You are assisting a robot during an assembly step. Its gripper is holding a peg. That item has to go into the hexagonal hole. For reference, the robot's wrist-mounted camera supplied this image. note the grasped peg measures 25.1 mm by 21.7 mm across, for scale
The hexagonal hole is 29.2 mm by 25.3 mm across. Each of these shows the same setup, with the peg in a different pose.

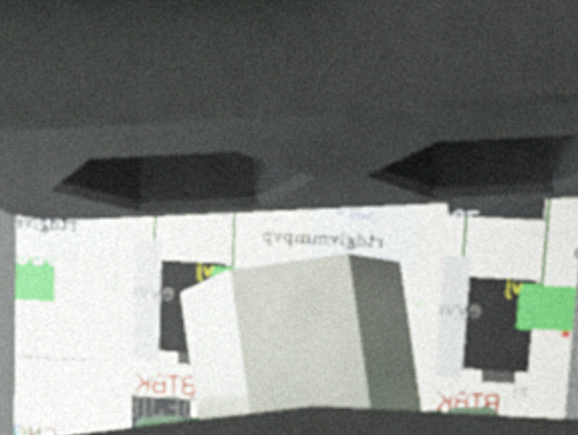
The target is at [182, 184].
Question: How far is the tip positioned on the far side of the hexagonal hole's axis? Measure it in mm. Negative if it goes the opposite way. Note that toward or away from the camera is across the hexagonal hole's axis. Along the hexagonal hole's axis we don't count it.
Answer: -5
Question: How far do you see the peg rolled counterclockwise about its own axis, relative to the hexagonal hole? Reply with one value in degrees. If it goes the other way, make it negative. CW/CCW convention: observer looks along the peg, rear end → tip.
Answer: -3.2
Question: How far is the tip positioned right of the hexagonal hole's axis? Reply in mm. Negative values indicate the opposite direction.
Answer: 12
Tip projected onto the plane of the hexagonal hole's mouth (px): [287, 171]
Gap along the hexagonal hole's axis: 12 mm

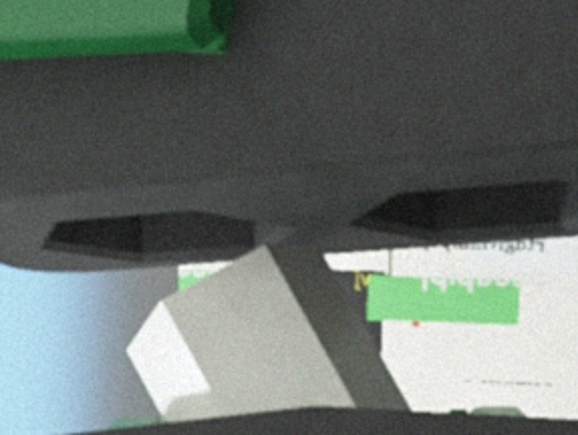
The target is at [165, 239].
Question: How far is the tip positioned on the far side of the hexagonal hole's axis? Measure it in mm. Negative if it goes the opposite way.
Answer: -1
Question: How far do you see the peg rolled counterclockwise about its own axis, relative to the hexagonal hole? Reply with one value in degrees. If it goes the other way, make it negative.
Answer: -12.4
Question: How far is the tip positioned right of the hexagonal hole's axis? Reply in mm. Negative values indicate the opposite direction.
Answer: 6
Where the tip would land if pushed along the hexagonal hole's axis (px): [221, 236]
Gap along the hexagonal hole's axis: 7 mm

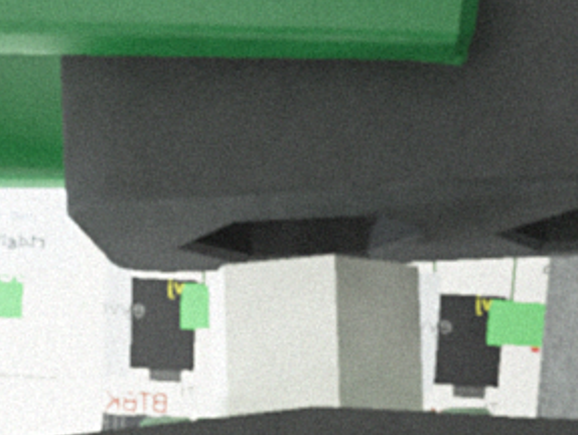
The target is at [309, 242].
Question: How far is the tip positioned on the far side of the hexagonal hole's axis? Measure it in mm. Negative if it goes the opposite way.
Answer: -4
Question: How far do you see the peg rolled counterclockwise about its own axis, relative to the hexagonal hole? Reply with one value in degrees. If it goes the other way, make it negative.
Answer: 18.8
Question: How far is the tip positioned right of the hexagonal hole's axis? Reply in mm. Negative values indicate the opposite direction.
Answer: 0
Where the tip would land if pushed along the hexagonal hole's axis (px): [309, 235]
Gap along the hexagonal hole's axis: 5 mm

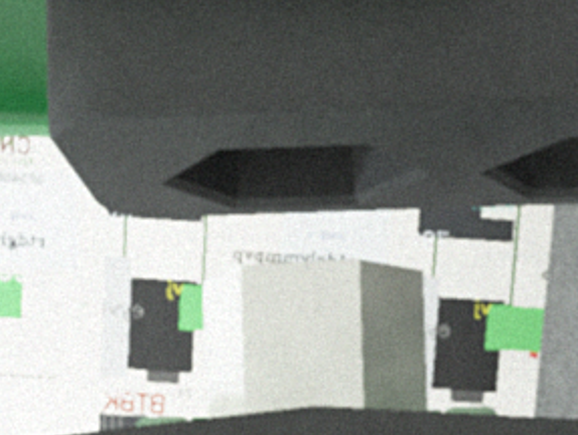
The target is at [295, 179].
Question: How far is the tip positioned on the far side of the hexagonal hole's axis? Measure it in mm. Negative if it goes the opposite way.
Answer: -4
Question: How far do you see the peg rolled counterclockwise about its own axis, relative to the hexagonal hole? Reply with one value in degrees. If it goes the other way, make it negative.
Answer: 6.9
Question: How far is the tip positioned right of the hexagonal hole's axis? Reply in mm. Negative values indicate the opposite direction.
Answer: 2
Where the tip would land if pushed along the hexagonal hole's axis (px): [308, 170]
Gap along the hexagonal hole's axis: 12 mm

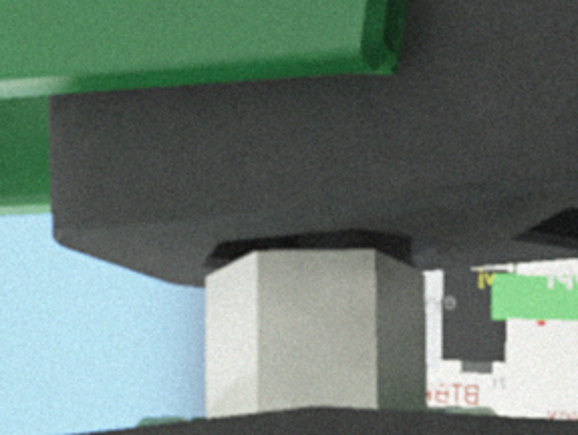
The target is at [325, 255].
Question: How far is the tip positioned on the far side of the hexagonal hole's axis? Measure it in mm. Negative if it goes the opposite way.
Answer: -2
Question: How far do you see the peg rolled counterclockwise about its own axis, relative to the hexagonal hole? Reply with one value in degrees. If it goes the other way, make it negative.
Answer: -17.4
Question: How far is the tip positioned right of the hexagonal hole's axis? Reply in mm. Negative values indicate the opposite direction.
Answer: -1
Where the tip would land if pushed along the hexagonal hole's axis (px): [315, 251]
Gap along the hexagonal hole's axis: 3 mm

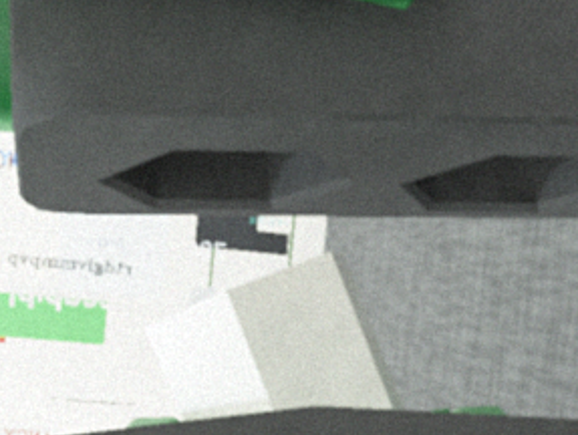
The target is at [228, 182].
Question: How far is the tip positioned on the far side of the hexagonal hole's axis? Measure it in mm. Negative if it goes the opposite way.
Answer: -11
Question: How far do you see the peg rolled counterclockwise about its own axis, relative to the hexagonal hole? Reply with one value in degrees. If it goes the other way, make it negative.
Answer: -8.7
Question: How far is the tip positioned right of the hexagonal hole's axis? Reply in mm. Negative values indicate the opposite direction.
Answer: 2
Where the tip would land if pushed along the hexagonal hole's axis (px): [242, 157]
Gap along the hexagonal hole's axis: 15 mm

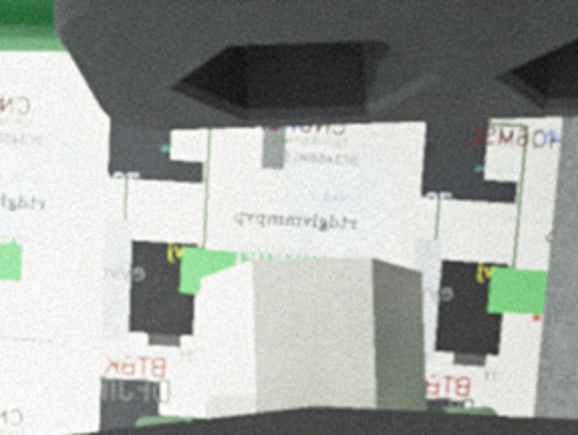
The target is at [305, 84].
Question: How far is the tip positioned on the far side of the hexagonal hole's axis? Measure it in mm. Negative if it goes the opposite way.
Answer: 0
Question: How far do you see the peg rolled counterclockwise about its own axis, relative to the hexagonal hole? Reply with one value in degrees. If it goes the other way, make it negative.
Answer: 0.0
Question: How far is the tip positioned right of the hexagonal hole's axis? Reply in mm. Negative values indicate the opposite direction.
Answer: 0
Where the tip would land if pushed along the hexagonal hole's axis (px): [305, 84]
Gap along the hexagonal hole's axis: 22 mm
